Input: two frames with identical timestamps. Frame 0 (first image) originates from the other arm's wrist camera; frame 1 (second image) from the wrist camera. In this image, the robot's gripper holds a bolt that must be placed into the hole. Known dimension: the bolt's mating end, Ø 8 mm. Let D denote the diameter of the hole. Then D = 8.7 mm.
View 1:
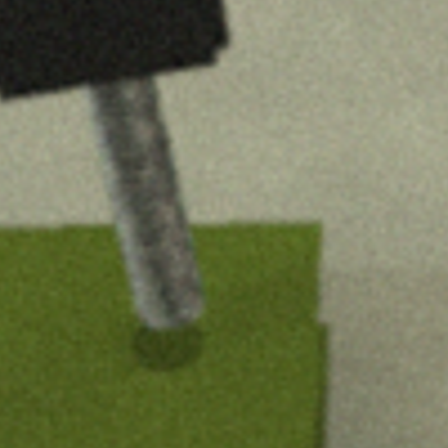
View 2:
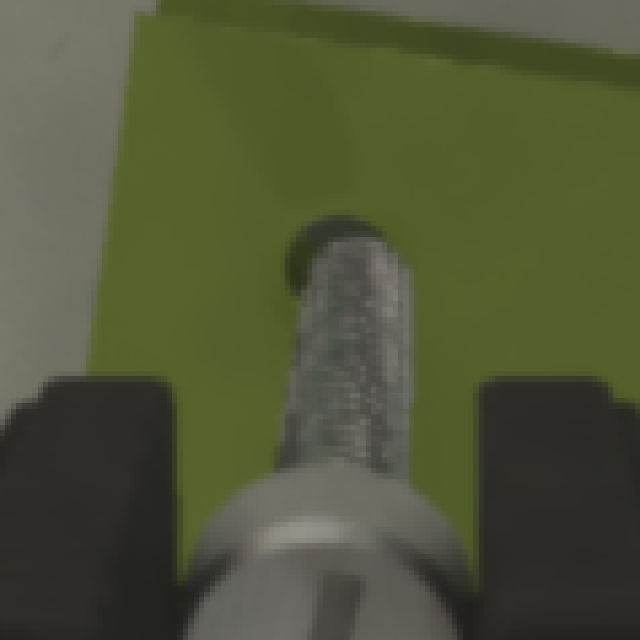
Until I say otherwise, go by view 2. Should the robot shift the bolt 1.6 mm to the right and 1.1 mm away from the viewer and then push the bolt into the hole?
Not yet. That move goes the wrong way. Swing the bolt's back end 3° toward the viewer, pivoting on its leading end. Move the bolt 1.6 mm to the left and 1.1 mm away from the viewer. Then push it straight in.
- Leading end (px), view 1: (171, 306)
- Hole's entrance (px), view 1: (167, 338)
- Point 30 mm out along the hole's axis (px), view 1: (140, 158)
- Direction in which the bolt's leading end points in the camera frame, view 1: [0.10, 0.68, 0.72]
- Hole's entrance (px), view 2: (340, 272)
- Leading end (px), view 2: (360, 285)
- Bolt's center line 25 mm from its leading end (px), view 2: (347, 418)
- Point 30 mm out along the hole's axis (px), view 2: (332, 400)
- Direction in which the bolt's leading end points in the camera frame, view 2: [0.00, -0.24, 0.97]
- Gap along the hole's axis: 7.3 mm
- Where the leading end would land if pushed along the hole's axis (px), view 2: (360, 259)
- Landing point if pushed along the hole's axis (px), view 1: (177, 347)
